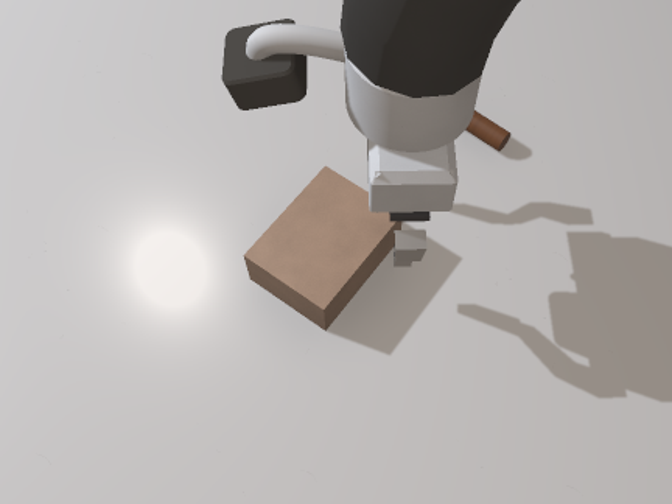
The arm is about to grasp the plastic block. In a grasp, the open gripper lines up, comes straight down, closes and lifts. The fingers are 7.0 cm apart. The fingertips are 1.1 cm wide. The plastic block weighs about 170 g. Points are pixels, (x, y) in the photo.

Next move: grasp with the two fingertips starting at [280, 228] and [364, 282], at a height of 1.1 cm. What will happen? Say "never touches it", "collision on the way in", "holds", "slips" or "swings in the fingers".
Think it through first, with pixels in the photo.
Way in: clear.
The fingers overlap it by 2.3 cm from their tips.
Width at the pads: 6.3 cm
Once gripped, the pads press on it head-on.
Weight: about 170 g
Center of mass: [325, 246], 0.4 cm horizontally from the middle of where it's gripped
The pads can hold that.
Answer: holds
